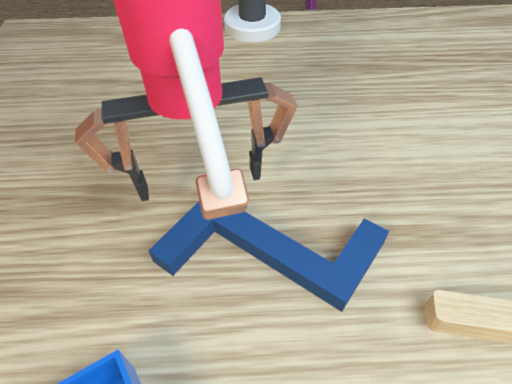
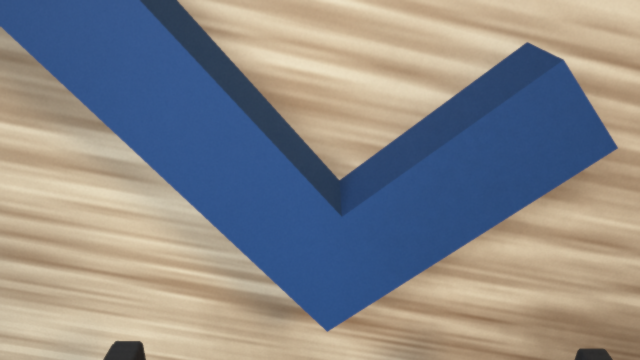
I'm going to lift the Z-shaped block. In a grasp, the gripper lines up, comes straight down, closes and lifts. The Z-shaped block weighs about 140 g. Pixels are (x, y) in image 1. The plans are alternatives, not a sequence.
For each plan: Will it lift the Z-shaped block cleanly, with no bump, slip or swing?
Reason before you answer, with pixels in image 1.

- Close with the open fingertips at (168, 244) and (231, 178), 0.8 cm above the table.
Way in: a finger hits the Z-shaped block at (168, 246).
Answer: No

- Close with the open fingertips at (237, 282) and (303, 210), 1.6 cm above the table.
Way in: clear.
The fingers overlap it by 0.5 cm from their tips.
Width at the pads: 2.6 cm
Once gripped, the pads press on it head-on.
Weight: about 140 g
Center of mass: (270, 246), 0.2 cm horizontally from the middle of where it's gripped
The pads can hold that.
Answer: Yes

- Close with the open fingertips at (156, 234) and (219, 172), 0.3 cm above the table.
Way in: clear.
Between the pads: nothing. They close 0.9 cm to the side of it.
Answer: No
